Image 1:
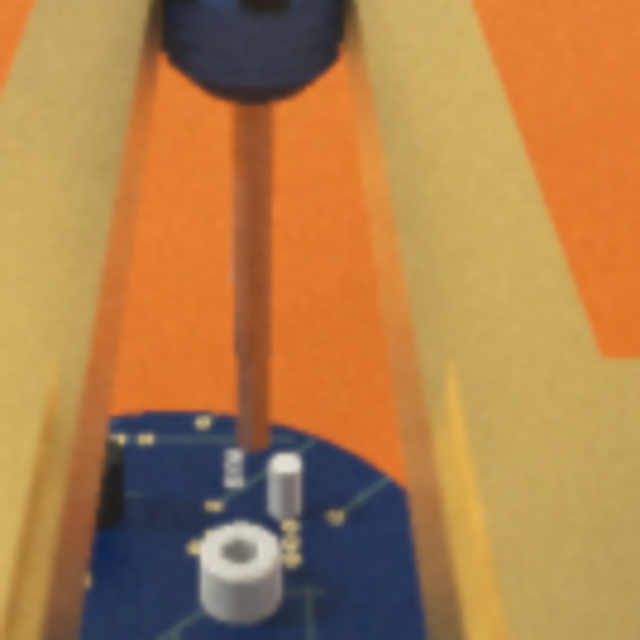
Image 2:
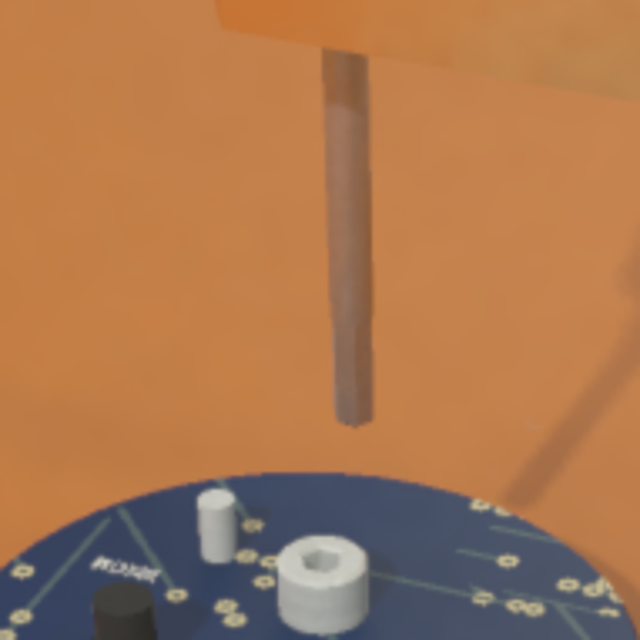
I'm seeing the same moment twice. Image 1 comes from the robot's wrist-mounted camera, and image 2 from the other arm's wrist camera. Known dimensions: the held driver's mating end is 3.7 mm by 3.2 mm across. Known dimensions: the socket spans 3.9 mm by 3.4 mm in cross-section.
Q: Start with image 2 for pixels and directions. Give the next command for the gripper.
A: Shift the held driver 0.0032 m left. Then push it straight in.
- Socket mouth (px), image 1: [240, 548]
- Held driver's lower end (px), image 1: [252, 442]
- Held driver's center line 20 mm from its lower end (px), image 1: [252, 255]
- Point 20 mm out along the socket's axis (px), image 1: [240, 373]
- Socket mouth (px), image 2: [322, 558]
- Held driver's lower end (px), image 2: [354, 417]
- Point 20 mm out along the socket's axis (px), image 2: [315, 361]
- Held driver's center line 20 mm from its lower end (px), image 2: [348, 204]
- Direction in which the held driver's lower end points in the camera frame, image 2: [-0.03, 0.77, 0.64]
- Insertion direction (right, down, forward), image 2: [-0.03, 0.77, 0.64]
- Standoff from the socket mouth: 0.0144 m
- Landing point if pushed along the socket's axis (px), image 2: [357, 557]
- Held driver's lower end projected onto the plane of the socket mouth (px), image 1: [252, 569]
